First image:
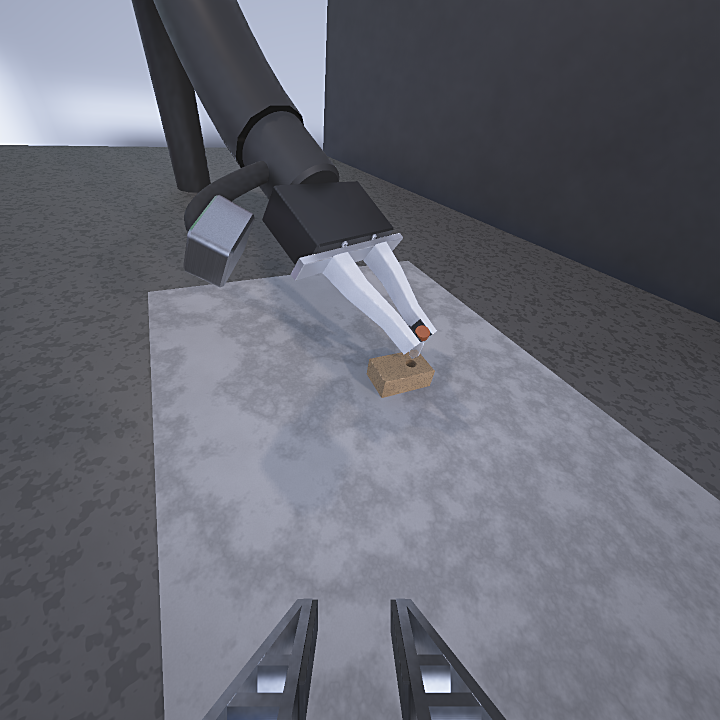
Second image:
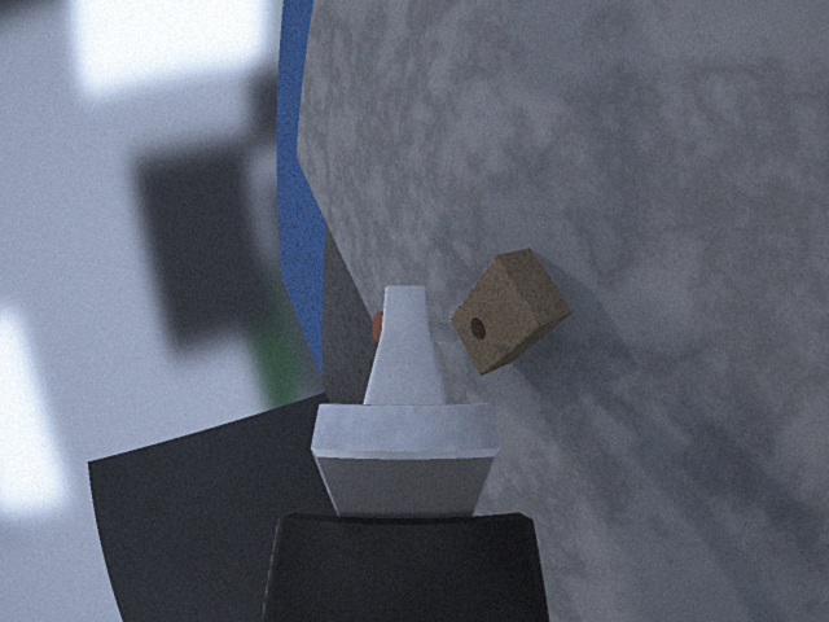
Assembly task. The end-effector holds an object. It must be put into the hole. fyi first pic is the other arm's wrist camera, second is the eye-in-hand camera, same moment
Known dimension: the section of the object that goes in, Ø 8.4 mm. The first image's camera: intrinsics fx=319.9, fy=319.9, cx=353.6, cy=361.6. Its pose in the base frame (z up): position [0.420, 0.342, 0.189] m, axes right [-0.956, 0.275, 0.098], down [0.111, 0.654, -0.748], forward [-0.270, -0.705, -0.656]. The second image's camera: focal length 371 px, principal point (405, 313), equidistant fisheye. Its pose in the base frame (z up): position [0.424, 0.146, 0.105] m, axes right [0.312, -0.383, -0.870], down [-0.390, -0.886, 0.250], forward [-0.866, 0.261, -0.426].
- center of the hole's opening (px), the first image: (410, 363)
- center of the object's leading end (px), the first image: (412, 357)
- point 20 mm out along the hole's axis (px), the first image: (416, 344)
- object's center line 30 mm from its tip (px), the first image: (420, 337)
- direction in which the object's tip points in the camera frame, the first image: [-0.05, 0.49, 0.87]
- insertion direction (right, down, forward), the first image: [-0.10, 0.75, 0.66]
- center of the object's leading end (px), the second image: (466, 333)
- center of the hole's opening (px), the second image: (478, 329)
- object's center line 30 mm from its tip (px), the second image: (397, 327)
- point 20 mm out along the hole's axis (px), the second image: (437, 343)
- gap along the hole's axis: 6.4 mm
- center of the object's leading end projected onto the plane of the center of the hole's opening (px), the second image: (478, 328)
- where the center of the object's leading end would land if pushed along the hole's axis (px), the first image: (410, 363)

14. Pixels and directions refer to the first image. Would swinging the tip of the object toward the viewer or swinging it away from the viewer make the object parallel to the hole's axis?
toward

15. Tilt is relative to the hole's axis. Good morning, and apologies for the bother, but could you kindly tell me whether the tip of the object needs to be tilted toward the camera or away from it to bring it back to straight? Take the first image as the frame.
Toward

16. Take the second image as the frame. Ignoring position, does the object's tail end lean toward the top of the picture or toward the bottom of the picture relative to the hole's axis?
up

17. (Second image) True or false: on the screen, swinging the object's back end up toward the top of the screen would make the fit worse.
True
